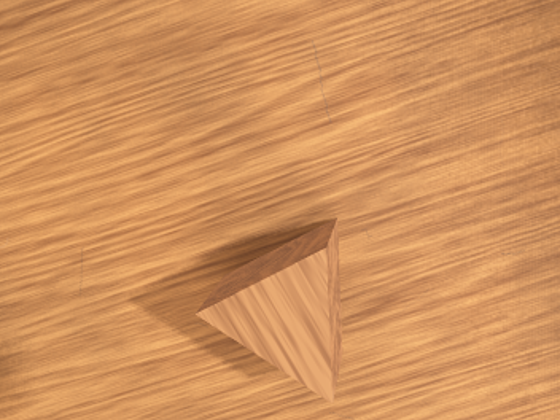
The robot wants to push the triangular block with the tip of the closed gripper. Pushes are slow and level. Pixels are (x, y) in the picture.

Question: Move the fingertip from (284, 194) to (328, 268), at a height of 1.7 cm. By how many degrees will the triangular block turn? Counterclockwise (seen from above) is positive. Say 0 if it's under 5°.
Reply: -39
